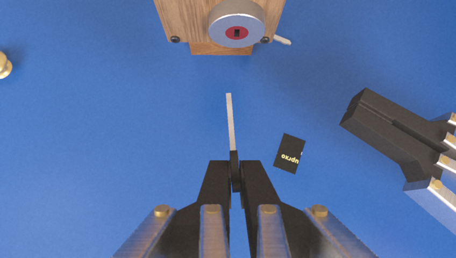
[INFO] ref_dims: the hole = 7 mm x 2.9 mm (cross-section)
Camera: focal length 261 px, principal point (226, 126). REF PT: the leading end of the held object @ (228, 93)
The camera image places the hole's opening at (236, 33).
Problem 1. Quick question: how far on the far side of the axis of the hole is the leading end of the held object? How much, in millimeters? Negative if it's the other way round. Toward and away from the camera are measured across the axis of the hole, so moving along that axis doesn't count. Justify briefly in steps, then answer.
Leading end at (228, 93), hole at (236, 33)
Gap along the axis ≈ 33.4 mm
Pushed straight in, it lands at (228, 36)
Its miss has a component of 3.3 px away from the camera
Scale that way ≈ 1.07 px/mm
Offset = 3.3 / 1.07 = 3.1 mm
=> 3.1
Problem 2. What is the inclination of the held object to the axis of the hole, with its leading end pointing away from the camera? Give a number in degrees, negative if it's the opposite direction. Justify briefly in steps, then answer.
If it were straight, the held object would be seen about 69° from end-on
It's seen about 69° from end-on
Its tail end leans 69 - 69 = 0°
=> 0
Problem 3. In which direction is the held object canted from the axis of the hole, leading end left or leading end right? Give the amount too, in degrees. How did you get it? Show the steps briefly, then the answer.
Leading end at (228, 93)
30 mm back along its center line: (233, 151)
If it were straight, that would be at (228, 151)
The difference has a component of 4.4 px right
At about 2.03 px/mm, that's 4.4 / 2.03 = 2.2 mm
Its tail end leans asin(2.2 / 30) = 4° that way, so its leading end points left
=> left, 4 degrees
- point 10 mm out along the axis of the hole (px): (237, 49)
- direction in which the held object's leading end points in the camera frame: [-0.07, -0.97, 0.24]
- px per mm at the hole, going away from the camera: 1.1
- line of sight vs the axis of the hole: 56 degrees
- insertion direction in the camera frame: [0.00, -0.97, 0.24]
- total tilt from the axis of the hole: 4 degrees
